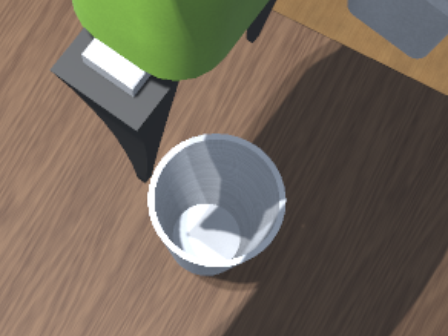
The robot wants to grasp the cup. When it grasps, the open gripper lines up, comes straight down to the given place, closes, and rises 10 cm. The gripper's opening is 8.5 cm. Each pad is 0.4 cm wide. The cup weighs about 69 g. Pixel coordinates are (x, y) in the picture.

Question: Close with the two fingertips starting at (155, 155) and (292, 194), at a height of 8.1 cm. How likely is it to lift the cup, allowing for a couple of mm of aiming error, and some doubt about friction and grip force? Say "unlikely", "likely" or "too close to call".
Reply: too close to call
